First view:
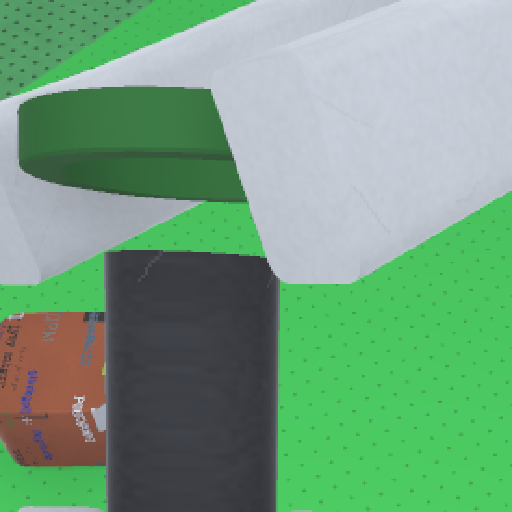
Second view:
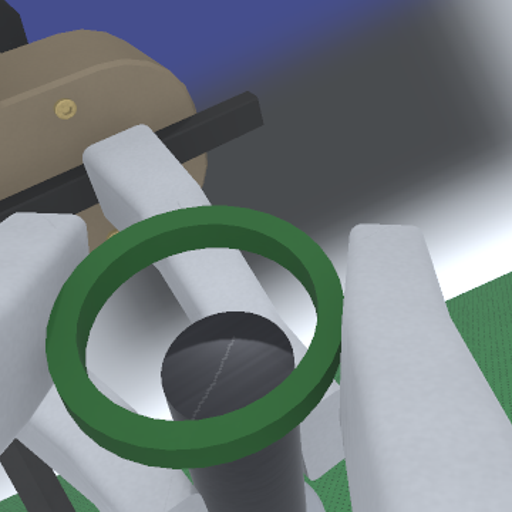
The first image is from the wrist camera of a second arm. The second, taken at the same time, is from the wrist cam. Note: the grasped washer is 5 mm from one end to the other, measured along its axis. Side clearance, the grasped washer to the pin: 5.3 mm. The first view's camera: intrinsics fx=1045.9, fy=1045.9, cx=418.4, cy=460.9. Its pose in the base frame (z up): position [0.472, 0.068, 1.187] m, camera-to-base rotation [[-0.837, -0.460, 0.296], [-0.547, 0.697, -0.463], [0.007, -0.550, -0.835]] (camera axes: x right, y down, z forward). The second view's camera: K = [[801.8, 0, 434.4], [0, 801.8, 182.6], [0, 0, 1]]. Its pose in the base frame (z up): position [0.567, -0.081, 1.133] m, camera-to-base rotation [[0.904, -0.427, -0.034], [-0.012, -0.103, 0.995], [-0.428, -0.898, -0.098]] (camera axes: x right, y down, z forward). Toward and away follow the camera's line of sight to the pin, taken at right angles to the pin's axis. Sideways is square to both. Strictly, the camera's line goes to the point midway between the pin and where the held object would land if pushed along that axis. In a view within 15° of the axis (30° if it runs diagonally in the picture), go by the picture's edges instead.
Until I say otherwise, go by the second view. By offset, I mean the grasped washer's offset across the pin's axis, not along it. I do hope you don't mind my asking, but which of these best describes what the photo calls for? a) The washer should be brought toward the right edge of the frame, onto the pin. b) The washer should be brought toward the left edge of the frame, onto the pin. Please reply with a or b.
a
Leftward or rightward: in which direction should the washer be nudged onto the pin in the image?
Rightward
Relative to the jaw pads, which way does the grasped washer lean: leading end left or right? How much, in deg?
0°
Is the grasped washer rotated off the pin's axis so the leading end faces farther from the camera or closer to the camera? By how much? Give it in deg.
0°
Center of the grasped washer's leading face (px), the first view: (208,181)
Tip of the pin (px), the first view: (193,257)
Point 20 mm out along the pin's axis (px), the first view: (194,42)
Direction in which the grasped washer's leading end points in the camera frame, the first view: [-0.03, 0.99, 0.12]
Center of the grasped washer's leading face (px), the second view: (205,335)
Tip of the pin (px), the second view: (228,365)
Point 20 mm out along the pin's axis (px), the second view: (210,271)
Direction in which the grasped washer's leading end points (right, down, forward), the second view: [-0.09, 0.69, 0.72]
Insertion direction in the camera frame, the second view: [-0.08, 0.69, 0.72]
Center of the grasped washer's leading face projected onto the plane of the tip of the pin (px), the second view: (212,365)
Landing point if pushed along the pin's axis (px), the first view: (208,256)
